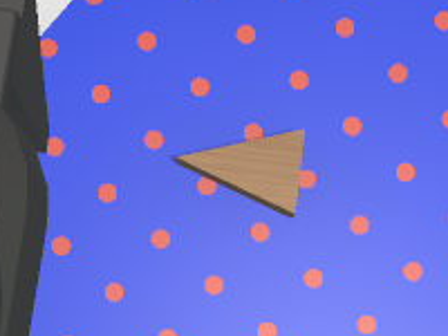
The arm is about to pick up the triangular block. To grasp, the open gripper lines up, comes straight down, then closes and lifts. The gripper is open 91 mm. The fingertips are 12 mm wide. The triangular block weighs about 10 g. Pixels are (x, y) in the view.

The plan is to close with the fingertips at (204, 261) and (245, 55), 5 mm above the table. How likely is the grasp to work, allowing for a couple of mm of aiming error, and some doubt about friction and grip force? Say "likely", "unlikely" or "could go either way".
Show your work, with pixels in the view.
Way in: clear.
The fingers overlap it by 13 mm from their tips.
Width at the pads: 17 mm
Once gripped, the pads press on it about 20° from head-on.
Weight: about 10 g
Center of mass: (257, 169), 14 mm horizontally from the middle of where it's gripped
The pads can hold that.
Answer: likely
